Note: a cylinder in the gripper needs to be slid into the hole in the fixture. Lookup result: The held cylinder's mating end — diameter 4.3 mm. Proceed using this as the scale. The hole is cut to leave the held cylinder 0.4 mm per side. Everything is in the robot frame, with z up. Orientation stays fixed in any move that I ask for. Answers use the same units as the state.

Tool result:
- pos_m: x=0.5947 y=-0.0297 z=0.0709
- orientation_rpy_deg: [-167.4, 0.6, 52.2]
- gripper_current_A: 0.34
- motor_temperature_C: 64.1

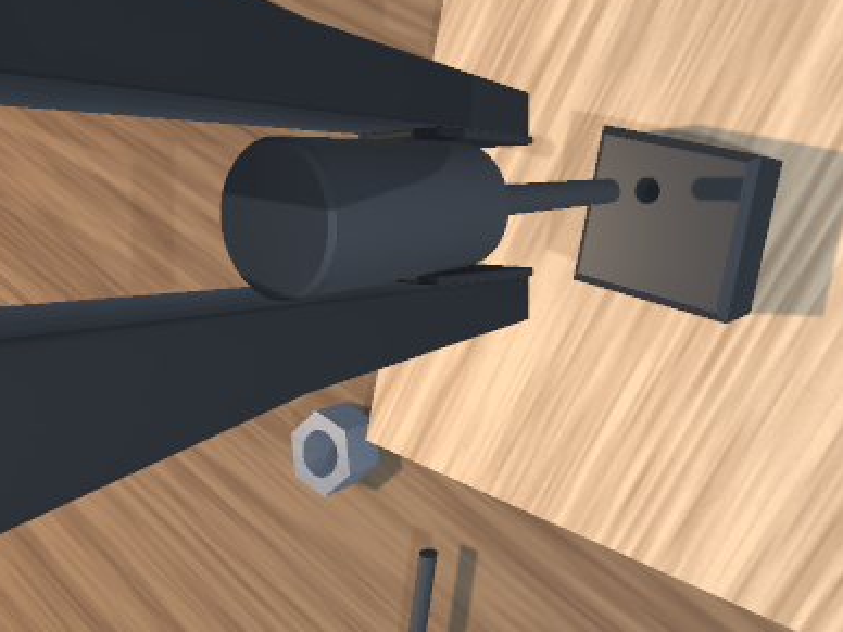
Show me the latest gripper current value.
0.34 A

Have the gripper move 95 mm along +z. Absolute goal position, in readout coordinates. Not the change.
x=0.5947 y=-0.0297 z=0.1659
